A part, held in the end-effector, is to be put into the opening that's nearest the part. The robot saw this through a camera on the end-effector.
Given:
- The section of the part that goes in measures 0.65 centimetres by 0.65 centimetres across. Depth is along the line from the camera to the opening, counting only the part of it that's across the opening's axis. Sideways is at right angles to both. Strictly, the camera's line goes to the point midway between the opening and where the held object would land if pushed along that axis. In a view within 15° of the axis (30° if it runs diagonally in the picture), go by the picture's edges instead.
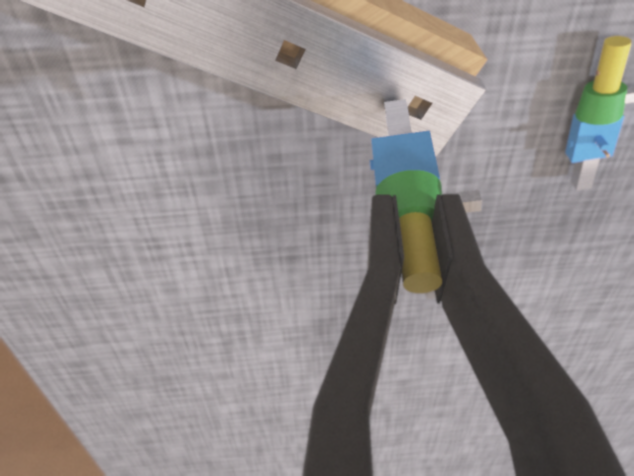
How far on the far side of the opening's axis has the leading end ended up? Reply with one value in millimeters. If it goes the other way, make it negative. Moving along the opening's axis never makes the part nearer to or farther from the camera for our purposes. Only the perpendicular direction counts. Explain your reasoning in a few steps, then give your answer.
Leading end at x=395, y=109, opening at x=418, y=108
Gap along the axis ≈ 3.3 mm
Pushed straight in, it lands at x=393, y=103
Its miss has a component of 13.6 px to the near side
Scale that way ≈ 2.72 px/mm
Offset = 13.6 / 2.72 = 5.0 mm
=> -5.0
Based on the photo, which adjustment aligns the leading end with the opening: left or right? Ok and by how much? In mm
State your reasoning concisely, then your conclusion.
Leading end at x=395, y=109, opening at x=418, y=108
Gap along the axis ≈ 3.3 mm
Pushed straight in, it lands at x=393, y=103
Its miss has a component of 21.1 px left
Scale that way ≈ 3.3 px/mm
Offset = 21.1 / 3.3 = 6.4 mm
=> Right, 6.4 mm
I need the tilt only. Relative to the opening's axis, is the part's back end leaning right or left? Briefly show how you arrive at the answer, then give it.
Leading end at x=395, y=109
50 mm back along its center line: x=414, y=231
If it were straight, that would be at x=433, y=219
The difference has a component of 22.6 px left
At about 4.2 px/mm, that's 22.6 / 4.2 = 5.4 mm
Its back end leans asin(5.4 / 50) = 6° that way, so its leading end points right
=> Left
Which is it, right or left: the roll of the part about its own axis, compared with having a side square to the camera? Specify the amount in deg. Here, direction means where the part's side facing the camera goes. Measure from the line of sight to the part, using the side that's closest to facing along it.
Right, 3°
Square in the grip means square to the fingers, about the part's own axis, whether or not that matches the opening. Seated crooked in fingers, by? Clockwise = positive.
-9°
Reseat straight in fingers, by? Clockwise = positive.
+9°
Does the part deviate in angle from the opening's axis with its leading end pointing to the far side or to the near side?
Near side
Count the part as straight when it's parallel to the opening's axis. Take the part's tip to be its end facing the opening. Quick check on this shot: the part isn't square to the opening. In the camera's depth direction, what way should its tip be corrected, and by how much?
Away from the camera, 2°
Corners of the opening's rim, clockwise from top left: x=414, y=95, x=433, y=102, x=421, y=120, x=403, y=113
